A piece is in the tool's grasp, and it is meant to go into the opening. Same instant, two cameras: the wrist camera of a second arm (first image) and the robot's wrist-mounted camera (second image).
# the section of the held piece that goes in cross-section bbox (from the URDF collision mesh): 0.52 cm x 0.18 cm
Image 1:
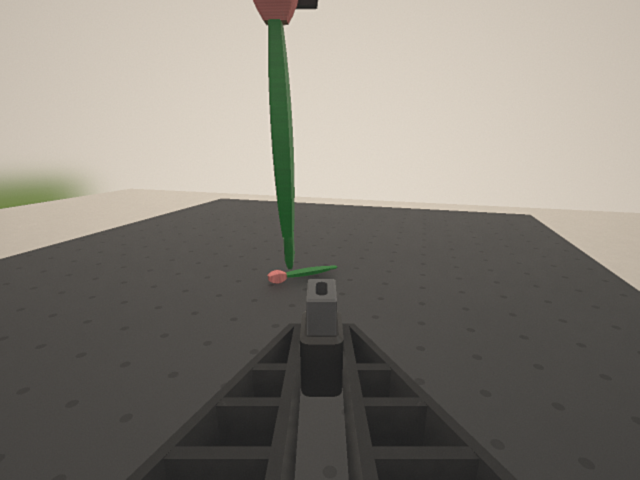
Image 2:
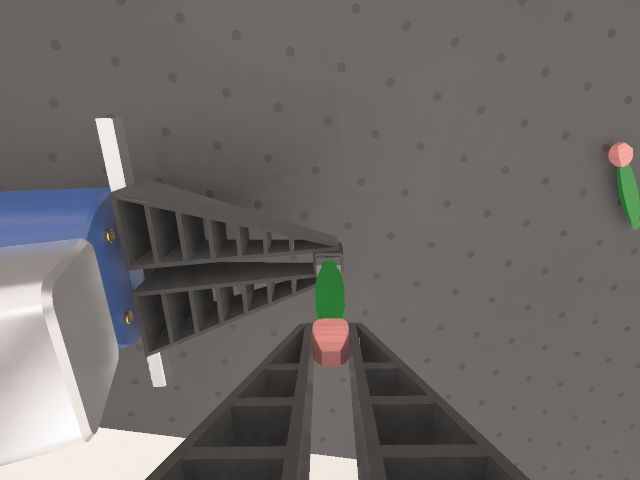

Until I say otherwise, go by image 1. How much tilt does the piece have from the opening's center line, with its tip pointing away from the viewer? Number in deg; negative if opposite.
0

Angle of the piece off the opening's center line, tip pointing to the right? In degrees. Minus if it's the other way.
1

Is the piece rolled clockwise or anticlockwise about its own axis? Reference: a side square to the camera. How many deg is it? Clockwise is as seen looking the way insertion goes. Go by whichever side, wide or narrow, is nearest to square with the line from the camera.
6° clockwise

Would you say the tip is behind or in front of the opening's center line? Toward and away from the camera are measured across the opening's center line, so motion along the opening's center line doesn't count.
behind

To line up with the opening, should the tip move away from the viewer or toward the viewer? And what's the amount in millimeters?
0.6 mm toward

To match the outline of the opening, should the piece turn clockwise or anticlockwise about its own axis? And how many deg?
0°
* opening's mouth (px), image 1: [321, 288]
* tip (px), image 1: [290, 266]
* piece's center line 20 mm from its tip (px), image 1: [284, 167]
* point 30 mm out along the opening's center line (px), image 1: [321, 139]
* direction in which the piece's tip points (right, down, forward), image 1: [0.02, 0.93, 0.36]
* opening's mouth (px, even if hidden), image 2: [328, 272]
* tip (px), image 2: [329, 262]
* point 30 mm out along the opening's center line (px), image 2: [329, 313]
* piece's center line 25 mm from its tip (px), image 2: [329, 292]
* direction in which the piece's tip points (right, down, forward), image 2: [0.01, -0.30, 0.96]
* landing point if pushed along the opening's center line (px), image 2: [329, 257]
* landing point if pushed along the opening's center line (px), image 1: [291, 287]

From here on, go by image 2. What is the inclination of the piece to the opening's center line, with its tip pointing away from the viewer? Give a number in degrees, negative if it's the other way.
1

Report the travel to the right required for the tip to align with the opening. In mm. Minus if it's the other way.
-0.3
